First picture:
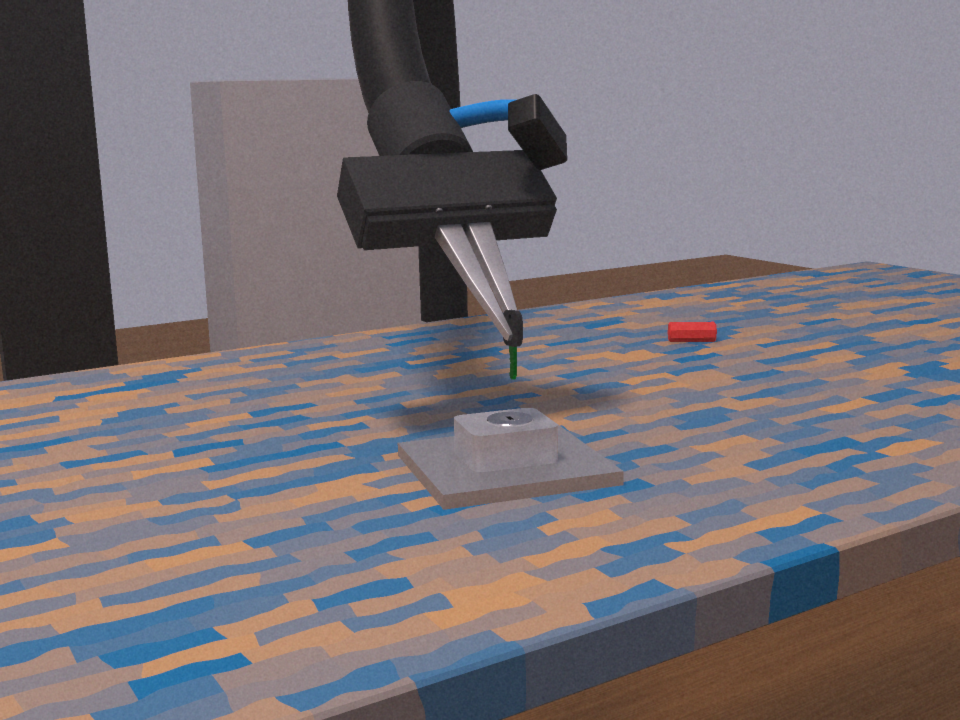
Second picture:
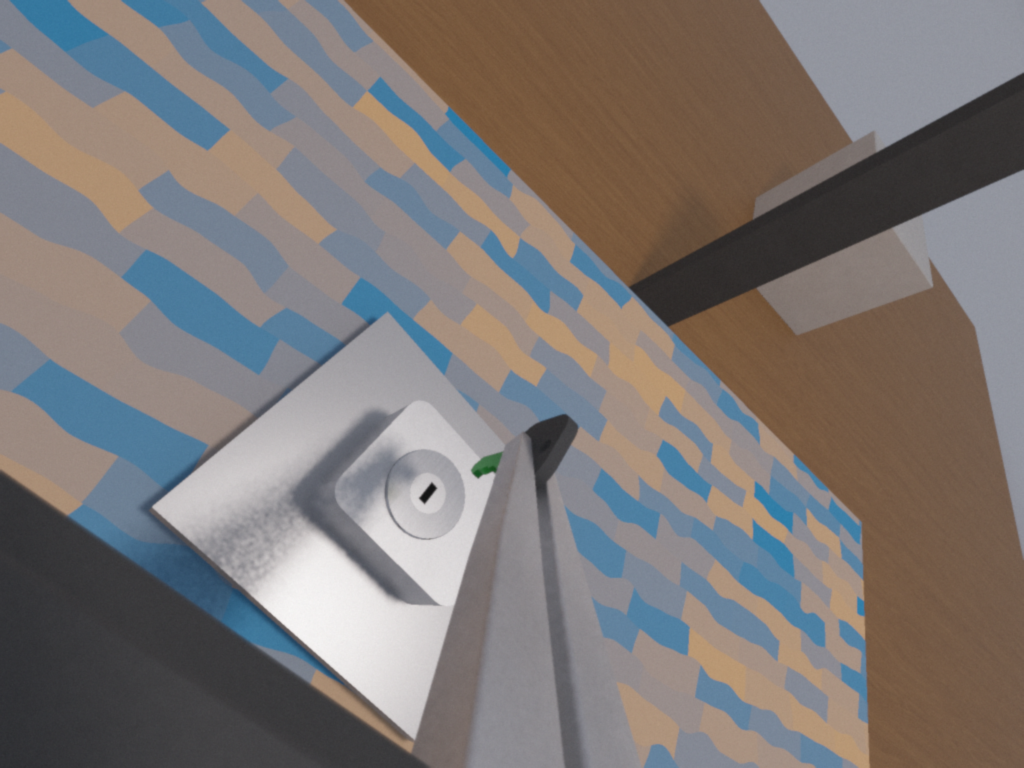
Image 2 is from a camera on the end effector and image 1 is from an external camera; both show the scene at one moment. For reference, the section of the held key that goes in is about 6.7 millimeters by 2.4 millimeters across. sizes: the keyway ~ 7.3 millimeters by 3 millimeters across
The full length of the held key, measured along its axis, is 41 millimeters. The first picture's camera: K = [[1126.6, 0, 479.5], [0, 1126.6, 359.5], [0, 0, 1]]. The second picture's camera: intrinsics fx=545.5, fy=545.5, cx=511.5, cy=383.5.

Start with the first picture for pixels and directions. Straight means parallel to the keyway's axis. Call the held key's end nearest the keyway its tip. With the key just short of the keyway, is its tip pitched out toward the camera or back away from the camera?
Out toward the camera
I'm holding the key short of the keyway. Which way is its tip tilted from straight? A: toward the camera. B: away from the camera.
A
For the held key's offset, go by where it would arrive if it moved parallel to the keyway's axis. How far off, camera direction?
2.8 mm too close to the camera.
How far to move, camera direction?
2.8 mm away from the camera.
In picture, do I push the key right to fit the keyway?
No
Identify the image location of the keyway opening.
[509, 418]
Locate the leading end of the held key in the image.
[513, 379]
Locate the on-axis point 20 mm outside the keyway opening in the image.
[509, 386]
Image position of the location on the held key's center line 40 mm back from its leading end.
[512, 312]
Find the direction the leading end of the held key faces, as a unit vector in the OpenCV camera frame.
[0.01, 0.99, 0.12]
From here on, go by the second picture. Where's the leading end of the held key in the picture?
[475, 469]
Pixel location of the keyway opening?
[428, 493]
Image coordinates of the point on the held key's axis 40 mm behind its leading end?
[558, 448]
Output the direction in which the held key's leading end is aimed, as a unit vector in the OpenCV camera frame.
[-0.52, 0.25, 0.82]
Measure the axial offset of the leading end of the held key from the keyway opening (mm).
25.0 mm
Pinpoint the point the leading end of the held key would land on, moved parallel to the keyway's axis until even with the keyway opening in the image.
[431, 482]
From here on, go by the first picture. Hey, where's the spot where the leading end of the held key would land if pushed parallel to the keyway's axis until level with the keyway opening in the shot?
[513, 419]
